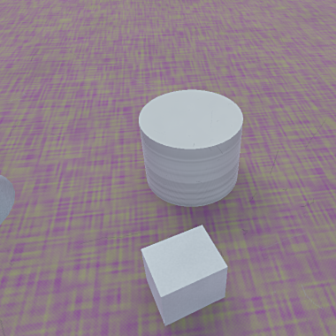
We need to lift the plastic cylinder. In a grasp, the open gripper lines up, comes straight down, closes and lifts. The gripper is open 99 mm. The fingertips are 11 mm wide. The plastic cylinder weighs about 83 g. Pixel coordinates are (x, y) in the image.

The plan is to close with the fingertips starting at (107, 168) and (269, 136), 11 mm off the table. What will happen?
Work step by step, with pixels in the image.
Way in: clear.
The fingers overlap it by 29 mm from their tips.
Width at the pads: 53 mm
Once gripped, the pads press on it head-on.
Weight: about 83 g
Center of mass: (191, 145), 6 mm horizontally from the middle of where it's gripped
The pads can hold that.
Answer: It's held firmly, and lifts cleanly.
